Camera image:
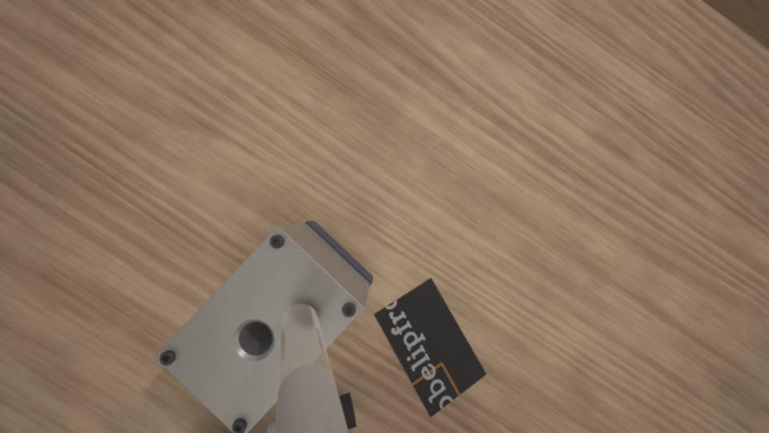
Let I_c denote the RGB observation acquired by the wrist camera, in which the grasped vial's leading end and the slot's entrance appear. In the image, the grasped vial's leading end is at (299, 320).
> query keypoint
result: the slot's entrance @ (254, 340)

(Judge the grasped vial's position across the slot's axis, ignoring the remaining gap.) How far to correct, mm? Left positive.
24 mm
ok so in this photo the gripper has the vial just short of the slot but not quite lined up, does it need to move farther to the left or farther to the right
farther to the left
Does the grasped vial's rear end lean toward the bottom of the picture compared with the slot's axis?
yes
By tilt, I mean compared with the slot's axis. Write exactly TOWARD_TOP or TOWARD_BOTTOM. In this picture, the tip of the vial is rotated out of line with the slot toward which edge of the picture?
TOWARD_TOP
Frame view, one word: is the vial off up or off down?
up
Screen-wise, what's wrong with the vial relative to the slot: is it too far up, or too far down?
It's too far up on the screen.
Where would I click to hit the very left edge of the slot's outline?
(236, 340)
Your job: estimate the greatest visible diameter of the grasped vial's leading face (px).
33 px
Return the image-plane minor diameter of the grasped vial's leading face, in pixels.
29 px
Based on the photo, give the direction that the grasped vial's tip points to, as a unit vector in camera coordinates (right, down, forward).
[-0.32, -0.03, 0.95]
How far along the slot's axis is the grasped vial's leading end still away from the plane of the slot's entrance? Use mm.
5 mm
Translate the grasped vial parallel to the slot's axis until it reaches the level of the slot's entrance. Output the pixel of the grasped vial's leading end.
(302, 316)
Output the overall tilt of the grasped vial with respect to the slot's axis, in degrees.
19 deg
